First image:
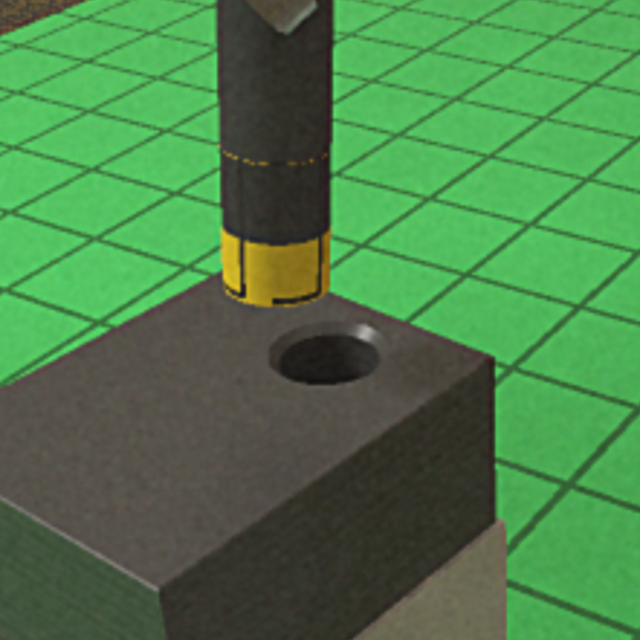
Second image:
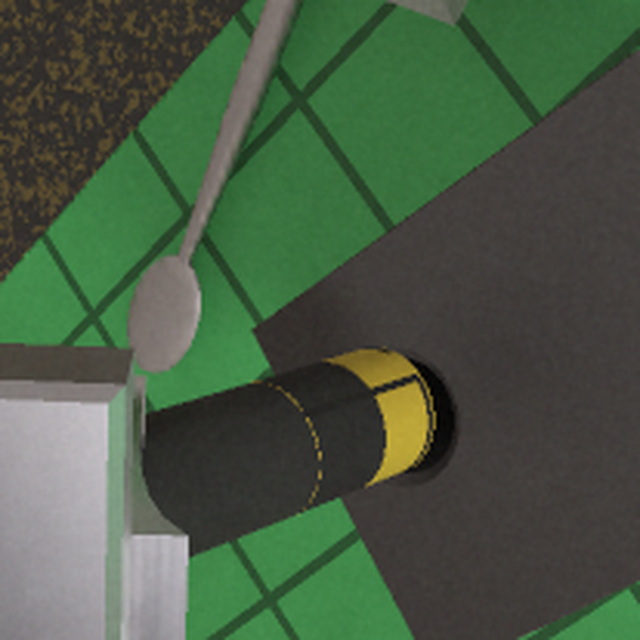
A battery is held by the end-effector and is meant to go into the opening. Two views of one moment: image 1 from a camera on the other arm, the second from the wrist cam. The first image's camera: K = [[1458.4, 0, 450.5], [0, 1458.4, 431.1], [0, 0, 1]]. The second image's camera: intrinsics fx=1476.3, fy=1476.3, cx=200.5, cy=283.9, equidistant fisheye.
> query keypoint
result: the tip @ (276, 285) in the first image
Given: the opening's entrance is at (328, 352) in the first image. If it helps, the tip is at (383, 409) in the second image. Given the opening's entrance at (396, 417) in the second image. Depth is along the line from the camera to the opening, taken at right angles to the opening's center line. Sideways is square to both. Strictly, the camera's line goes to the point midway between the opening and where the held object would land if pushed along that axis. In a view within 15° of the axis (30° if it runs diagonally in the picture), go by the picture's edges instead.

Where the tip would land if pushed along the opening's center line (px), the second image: (448, 385)
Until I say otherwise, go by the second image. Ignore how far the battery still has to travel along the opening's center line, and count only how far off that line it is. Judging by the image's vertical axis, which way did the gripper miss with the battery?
Up
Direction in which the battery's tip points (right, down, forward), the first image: [-0.06, 0.86, 0.51]
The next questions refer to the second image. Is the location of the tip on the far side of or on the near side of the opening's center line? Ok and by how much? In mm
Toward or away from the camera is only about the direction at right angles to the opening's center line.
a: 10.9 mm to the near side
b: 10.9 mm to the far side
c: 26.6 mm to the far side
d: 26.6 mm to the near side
a
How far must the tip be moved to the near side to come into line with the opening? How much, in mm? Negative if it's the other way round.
-10.9
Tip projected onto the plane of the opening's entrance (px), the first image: (286, 378)
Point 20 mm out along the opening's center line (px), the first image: (320, 255)
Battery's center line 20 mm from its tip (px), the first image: (276, 175)
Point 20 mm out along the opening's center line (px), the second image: (325, 444)
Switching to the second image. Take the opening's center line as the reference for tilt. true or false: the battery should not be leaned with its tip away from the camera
false
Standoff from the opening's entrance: 18.9 mm
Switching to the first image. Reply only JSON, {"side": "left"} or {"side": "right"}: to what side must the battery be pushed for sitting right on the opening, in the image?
{"side": "right"}
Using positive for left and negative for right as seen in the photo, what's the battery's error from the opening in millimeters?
+8.0 mm
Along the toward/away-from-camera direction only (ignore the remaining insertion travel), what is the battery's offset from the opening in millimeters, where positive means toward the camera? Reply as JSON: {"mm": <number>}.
{"mm": 7.6}
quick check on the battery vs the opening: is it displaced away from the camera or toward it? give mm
toward the camera, 7.6 mm
